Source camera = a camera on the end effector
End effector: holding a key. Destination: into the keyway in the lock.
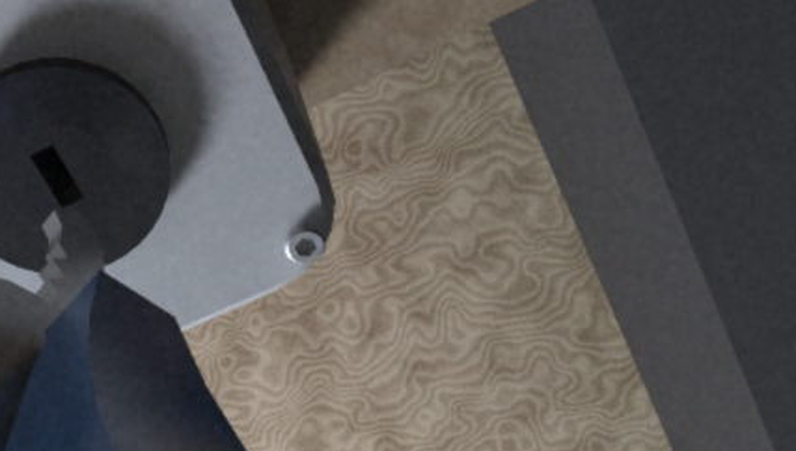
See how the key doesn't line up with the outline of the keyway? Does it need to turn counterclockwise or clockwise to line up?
clockwise
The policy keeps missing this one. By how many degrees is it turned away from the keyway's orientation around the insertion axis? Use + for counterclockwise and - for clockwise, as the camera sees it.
25°
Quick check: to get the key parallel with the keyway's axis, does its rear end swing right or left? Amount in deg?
2° left
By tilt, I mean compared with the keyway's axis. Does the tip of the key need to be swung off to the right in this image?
Yes.
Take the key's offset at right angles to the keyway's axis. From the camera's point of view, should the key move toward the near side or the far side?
Toward the far side.
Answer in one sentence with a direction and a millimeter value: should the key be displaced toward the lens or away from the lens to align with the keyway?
It should be displaced 1 mm away from the lens.
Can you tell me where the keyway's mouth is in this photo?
(57, 176)
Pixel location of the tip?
(70, 218)
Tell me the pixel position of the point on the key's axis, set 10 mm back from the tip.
(70, 267)
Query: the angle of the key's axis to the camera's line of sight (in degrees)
27
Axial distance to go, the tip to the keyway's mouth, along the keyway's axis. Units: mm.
11 mm
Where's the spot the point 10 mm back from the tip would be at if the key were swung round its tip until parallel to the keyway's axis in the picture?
(67, 269)
